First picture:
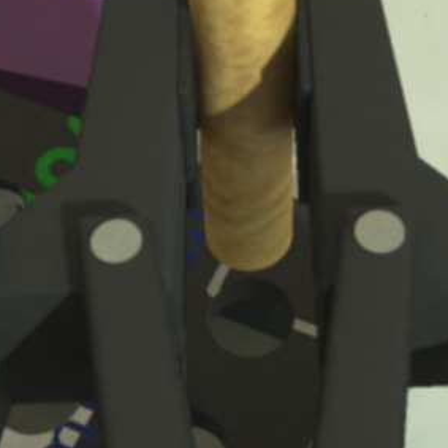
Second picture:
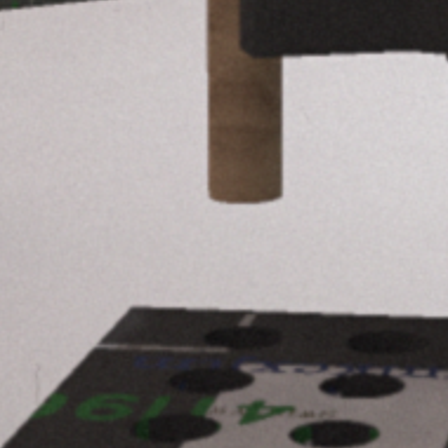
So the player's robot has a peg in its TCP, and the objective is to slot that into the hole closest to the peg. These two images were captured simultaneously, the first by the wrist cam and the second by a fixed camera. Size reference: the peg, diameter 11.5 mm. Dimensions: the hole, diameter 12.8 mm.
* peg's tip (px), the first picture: (249, 233)
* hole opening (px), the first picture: (251, 316)
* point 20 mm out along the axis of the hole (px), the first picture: (249, 240)
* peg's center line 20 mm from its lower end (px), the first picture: (246, 141)
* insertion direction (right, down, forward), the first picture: [-0.02, 0.68, 0.73]
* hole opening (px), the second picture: (243, 337)
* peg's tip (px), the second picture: (245, 195)
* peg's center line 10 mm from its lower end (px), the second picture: (245, 132)
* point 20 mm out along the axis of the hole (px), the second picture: (242, 212)
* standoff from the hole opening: 23 mm
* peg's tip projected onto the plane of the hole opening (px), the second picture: (247, 337)
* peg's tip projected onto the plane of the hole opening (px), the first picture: (251, 319)

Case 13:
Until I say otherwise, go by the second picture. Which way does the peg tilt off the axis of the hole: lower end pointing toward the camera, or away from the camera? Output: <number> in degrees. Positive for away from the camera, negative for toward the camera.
0

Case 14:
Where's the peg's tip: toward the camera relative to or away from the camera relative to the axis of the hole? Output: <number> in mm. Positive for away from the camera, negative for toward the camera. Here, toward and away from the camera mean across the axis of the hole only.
0
